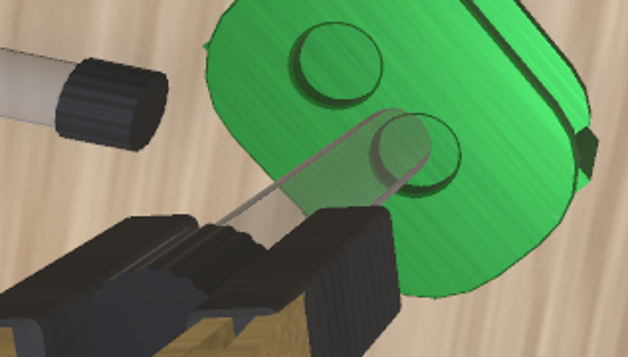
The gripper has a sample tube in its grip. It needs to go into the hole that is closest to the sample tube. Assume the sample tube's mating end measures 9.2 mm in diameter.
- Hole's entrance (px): (415, 155)
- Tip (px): (397, 141)
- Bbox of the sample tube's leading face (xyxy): [365, 109, 430, 172]
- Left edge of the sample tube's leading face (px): (365, 141)
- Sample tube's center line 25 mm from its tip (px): (304, 215)
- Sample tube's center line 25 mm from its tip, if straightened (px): (341, 211)
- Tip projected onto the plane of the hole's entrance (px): (401, 136)
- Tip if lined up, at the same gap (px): (411, 160)
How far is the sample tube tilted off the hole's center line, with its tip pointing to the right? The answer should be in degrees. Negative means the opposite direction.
9
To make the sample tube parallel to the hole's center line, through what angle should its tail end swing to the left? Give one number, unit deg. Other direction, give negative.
-9
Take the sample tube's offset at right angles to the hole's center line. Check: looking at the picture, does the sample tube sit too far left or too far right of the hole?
Too far left
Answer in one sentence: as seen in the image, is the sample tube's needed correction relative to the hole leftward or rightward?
Its needed correction is rightward.
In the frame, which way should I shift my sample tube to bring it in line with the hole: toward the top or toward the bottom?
bottom
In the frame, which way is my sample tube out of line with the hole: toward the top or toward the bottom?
top
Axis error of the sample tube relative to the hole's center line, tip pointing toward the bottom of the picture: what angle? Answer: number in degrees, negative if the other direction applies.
-1
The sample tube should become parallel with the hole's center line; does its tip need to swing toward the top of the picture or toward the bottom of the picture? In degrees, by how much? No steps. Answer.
Down, 1°
